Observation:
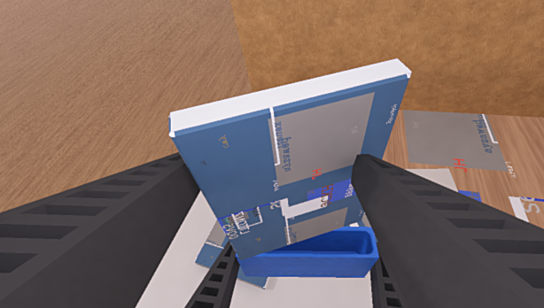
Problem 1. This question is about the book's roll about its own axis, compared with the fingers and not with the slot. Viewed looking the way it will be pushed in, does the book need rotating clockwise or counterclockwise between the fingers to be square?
clockwise

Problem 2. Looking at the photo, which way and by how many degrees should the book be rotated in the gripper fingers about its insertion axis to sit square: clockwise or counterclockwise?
clockwise, 17.9°

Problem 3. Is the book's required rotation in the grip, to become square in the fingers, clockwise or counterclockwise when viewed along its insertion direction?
Clockwise

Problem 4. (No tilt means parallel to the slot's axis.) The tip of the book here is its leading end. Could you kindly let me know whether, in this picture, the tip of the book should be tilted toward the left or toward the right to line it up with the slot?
The tip should be tilted toward the left.

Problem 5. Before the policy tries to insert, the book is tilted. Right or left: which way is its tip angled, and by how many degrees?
Right, 2.4 degrees

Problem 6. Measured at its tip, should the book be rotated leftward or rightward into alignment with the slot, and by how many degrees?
Leftward, 2.4°

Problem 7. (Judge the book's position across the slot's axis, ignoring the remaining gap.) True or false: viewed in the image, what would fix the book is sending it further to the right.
True

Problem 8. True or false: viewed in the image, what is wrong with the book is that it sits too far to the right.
False

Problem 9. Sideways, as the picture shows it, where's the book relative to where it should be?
Too far left

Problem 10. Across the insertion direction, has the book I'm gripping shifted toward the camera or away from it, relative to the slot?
It has shifted away from the camera.

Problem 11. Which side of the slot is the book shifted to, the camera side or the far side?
The far side, 1.5 mm.

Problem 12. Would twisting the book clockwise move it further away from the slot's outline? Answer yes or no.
No
